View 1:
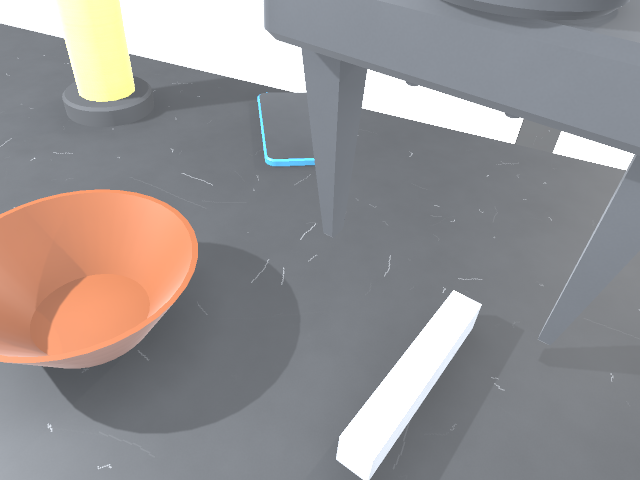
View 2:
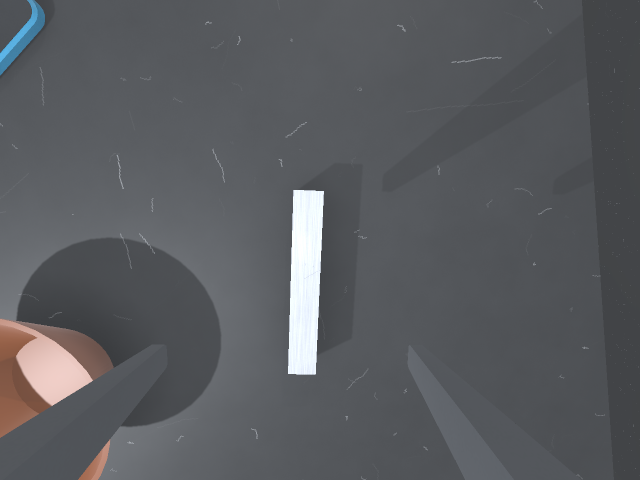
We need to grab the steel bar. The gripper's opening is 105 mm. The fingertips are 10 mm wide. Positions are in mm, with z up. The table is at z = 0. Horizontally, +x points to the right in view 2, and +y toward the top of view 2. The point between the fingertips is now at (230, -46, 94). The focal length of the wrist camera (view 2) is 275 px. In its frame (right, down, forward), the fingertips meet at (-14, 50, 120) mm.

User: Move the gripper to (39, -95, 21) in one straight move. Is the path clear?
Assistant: No.
